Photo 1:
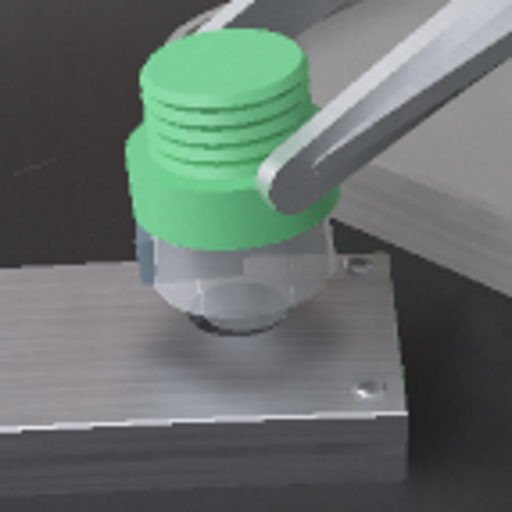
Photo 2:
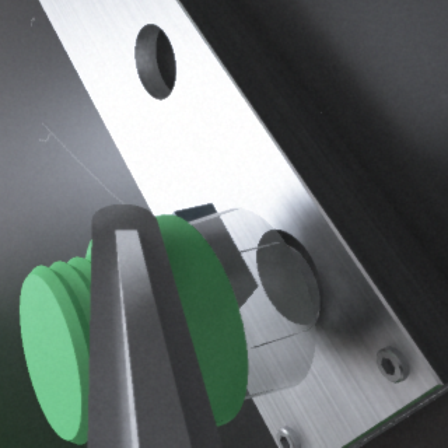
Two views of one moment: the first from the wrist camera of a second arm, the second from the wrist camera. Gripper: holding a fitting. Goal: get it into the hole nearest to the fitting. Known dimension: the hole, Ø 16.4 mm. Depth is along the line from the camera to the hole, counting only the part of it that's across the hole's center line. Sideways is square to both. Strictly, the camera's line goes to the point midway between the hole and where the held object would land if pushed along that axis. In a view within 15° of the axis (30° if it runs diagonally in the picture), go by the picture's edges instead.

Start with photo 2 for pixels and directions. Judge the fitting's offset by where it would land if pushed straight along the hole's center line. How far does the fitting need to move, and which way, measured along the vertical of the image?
1.6 mm toward the top
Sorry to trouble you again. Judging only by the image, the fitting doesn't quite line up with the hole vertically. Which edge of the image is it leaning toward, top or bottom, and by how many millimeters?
Bottom, 1.6 mm
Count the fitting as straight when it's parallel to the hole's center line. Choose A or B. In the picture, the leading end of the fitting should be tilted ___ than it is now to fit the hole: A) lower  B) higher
B
